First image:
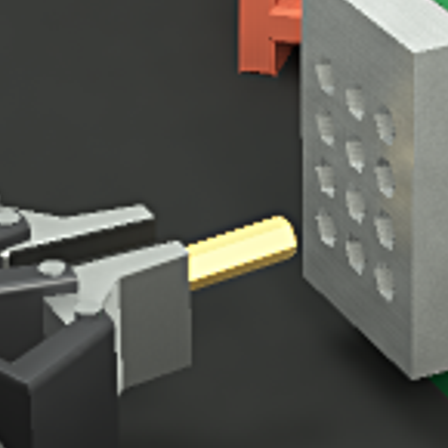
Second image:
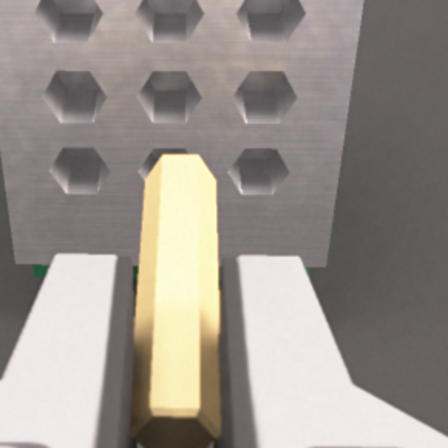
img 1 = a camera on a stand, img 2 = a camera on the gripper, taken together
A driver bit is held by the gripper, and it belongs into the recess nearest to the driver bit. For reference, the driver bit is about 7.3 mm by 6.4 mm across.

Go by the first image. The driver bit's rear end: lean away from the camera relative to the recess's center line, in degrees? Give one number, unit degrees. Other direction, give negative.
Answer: 3
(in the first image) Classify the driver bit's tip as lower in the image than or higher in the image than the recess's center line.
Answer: lower
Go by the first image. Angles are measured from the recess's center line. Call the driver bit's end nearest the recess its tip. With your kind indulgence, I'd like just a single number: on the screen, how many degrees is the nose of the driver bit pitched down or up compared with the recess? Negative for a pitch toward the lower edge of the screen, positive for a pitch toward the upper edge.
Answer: +4°
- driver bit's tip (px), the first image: (288, 235)
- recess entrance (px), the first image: (355, 202)
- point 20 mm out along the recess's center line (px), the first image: (253, 227)
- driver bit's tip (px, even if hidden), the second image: (180, 177)
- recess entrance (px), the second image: (169, 97)
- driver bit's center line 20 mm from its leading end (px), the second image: (177, 313)
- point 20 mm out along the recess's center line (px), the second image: (166, 189)
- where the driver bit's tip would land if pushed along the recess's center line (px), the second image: (180, 116)
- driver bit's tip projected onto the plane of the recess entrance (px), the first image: (359, 218)
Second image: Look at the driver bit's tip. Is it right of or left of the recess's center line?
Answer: right
